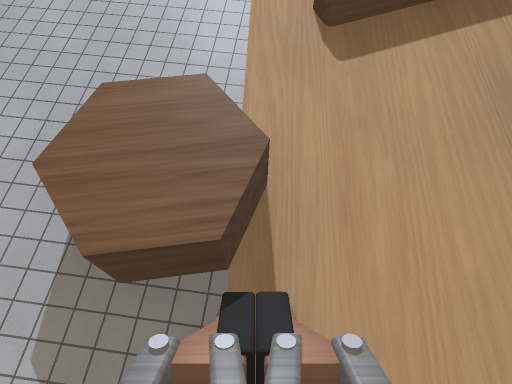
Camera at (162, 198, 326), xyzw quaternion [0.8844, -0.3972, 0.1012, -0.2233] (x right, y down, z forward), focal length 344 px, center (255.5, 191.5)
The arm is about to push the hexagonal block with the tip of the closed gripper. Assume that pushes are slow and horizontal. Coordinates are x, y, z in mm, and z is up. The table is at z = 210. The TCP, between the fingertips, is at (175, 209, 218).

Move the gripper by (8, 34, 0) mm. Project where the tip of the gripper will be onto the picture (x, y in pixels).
(196, 225)

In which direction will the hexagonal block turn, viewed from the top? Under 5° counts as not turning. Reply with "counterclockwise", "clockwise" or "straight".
straight

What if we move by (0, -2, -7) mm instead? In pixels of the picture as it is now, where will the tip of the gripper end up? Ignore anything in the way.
(259, 322)
